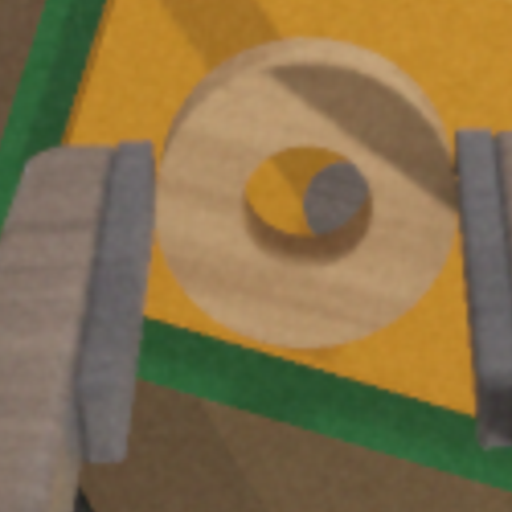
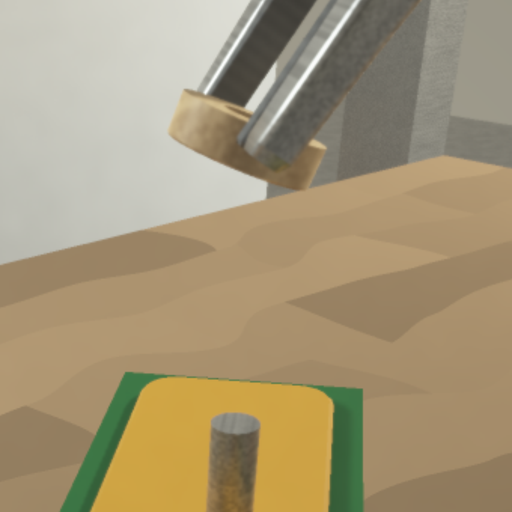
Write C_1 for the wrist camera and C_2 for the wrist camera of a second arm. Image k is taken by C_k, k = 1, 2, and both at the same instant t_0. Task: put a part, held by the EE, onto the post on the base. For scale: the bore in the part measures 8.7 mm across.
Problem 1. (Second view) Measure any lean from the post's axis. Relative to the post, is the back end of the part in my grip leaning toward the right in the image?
Yes
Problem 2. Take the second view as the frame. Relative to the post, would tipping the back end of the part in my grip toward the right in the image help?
No
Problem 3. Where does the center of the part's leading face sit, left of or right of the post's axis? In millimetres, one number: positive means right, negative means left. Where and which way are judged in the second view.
-2.1
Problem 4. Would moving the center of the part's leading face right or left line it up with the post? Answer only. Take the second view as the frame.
Right
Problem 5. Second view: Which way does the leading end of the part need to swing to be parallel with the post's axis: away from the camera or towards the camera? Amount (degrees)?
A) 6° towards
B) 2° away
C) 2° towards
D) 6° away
D
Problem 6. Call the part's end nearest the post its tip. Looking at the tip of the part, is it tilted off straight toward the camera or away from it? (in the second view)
Toward
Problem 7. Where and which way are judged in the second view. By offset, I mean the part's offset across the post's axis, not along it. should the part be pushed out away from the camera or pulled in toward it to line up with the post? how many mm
pushed out away from the camera, 3.1 mm
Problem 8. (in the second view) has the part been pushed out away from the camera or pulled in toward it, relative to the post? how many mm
pulled in toward the camera, 3.1 mm
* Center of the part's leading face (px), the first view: [307, 175]
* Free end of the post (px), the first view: [347, 205]
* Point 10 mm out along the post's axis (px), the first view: [346, 207]
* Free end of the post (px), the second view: [235, 423]
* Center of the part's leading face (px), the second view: [237, 160]
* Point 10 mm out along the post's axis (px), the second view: [239, 362]
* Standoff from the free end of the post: 39.5 mm
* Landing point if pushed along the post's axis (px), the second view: [220, 431]
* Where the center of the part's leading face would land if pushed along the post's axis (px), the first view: [318, 173]
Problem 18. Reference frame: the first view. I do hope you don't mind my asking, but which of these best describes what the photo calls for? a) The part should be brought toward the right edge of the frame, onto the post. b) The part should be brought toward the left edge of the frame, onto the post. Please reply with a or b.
a
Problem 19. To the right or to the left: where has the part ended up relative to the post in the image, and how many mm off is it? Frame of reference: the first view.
To the left, 2.5 mm
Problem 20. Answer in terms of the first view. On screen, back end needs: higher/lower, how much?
Higher, 21°
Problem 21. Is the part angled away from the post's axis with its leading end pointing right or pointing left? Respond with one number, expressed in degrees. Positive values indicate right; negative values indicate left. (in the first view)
-1
